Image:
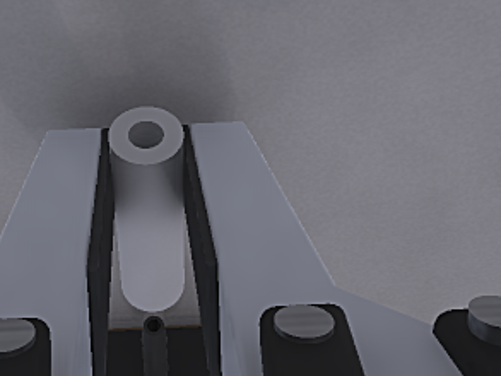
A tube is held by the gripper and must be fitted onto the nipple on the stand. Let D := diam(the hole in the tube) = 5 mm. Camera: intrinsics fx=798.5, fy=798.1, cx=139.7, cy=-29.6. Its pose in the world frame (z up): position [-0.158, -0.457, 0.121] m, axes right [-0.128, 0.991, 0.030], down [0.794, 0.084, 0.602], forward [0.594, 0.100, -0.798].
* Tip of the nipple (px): [153, 325]
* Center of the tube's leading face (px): [152, 283]
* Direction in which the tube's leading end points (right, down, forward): [0.04, 0.80, 0.60]
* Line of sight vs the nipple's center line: 29°
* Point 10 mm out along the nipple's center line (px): [152, 293]
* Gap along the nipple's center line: 10 mm
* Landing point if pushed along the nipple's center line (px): [154, 315]
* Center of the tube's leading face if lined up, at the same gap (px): [152, 292]
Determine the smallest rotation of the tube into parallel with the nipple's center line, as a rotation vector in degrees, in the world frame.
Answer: [0, 0, 0]
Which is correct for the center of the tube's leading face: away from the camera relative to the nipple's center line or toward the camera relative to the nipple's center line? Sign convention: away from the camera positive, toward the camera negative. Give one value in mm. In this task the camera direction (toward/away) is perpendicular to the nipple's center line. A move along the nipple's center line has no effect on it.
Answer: 2
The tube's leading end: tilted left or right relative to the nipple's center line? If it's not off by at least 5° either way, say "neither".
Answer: neither
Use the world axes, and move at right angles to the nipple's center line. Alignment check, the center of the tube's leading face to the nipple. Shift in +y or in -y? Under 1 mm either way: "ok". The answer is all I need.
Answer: ok
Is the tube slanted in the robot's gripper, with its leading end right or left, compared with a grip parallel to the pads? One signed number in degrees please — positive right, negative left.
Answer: 0
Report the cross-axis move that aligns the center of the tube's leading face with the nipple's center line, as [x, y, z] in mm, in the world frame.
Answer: [0.0, -0.2, 1.7]
